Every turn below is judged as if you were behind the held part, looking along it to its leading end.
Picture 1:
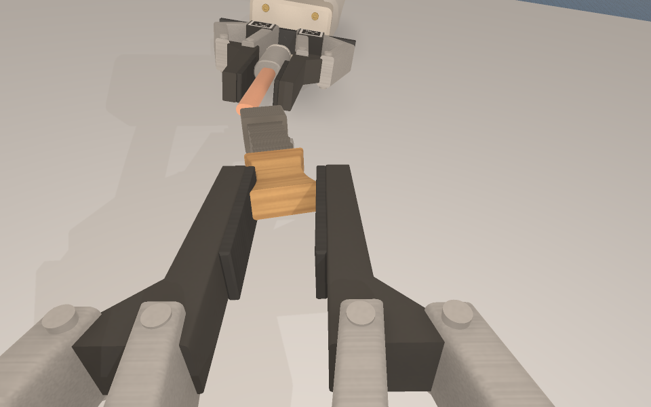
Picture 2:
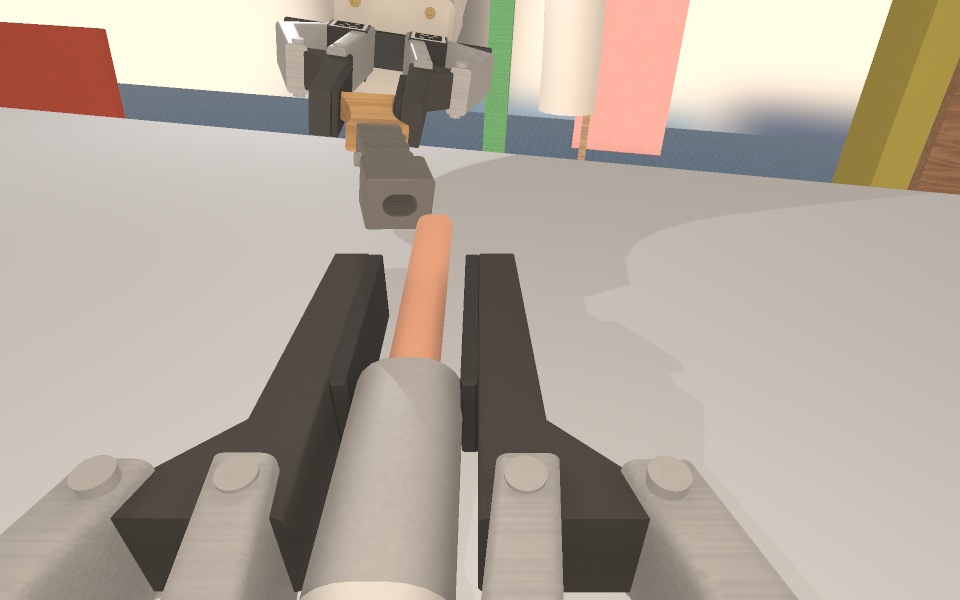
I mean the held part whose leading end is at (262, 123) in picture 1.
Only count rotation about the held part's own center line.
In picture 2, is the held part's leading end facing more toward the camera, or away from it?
toward
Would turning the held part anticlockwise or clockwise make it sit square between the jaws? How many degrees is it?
0°
